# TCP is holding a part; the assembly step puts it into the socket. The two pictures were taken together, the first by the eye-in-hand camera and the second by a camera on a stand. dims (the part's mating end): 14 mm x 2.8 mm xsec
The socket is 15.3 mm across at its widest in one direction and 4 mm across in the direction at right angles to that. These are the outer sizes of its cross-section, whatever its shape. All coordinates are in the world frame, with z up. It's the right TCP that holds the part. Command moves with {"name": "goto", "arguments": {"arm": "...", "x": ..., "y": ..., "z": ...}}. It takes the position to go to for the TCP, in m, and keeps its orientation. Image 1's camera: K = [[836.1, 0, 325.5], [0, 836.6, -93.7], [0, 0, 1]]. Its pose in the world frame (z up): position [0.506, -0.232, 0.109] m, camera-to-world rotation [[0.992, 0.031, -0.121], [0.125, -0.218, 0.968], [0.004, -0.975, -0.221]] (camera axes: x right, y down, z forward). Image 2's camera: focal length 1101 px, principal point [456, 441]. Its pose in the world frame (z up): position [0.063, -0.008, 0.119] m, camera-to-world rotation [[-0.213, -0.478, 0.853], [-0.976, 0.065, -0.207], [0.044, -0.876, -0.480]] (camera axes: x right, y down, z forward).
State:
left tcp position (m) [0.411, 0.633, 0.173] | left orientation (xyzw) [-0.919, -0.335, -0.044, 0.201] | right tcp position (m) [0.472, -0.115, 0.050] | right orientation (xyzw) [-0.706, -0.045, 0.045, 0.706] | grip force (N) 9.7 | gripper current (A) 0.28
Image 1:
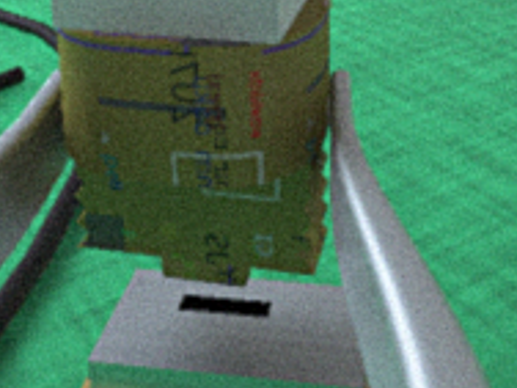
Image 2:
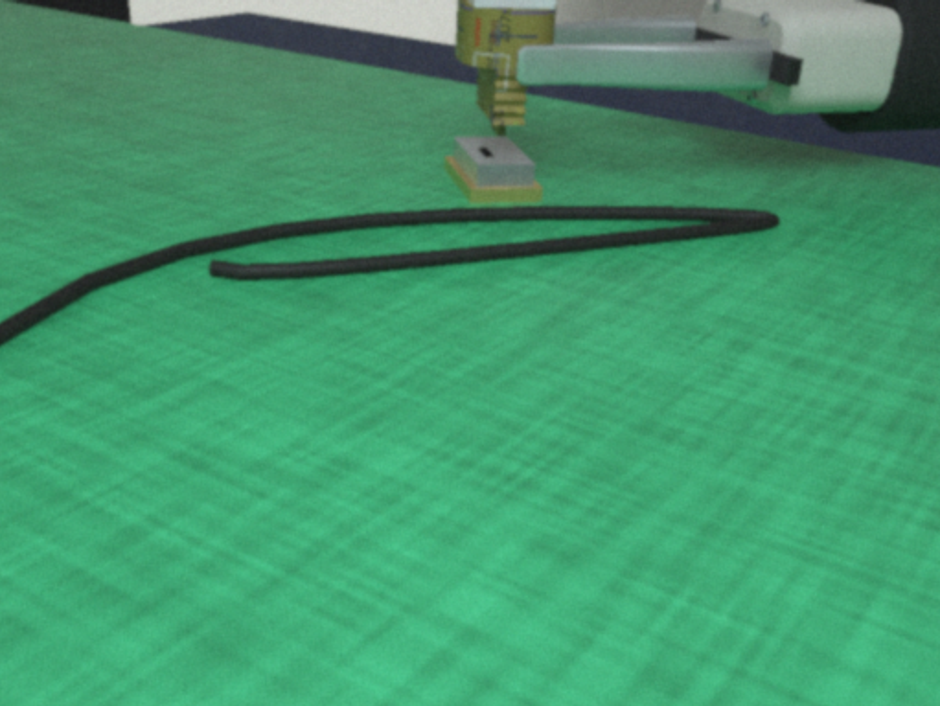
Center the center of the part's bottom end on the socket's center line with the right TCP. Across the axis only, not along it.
{"name": "goto", "arguments": {"arm": "right", "x": 0.474, "y": -0.111, "z": 0.050}}
